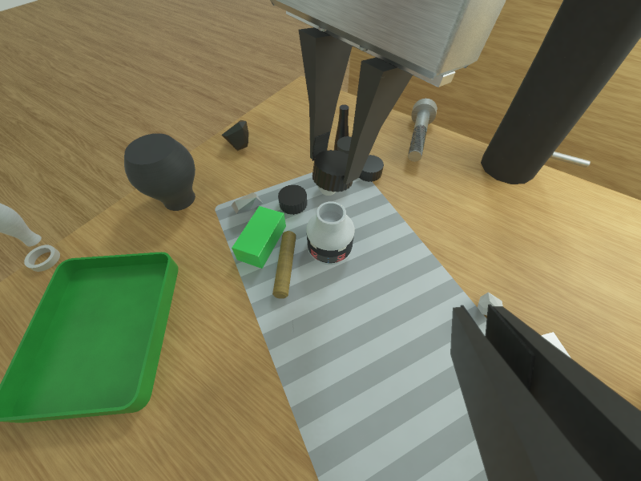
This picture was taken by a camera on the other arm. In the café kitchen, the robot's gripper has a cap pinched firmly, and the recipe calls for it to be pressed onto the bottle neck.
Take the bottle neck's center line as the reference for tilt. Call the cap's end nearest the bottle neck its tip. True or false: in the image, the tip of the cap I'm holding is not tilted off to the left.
False
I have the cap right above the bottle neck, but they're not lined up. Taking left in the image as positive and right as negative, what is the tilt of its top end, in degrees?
-7°
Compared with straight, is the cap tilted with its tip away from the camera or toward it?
It's tilted with its tip toward the camera.
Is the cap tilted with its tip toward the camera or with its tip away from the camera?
It's tilted 6° with its tip toward the camera.
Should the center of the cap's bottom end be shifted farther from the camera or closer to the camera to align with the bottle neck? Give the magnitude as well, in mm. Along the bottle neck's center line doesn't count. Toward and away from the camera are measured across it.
0.2 mm closer
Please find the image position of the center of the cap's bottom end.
(332, 178)
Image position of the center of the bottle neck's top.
(331, 212)
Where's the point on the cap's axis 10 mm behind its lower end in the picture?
(334, 169)
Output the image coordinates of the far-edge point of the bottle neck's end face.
(331, 201)
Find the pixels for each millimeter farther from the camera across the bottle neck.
0.7
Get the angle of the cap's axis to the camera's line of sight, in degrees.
53
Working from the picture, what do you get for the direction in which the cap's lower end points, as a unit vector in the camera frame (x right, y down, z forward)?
[-0.13, 0.64, 0.76]
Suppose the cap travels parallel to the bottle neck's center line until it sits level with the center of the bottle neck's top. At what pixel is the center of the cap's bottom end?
(331, 212)
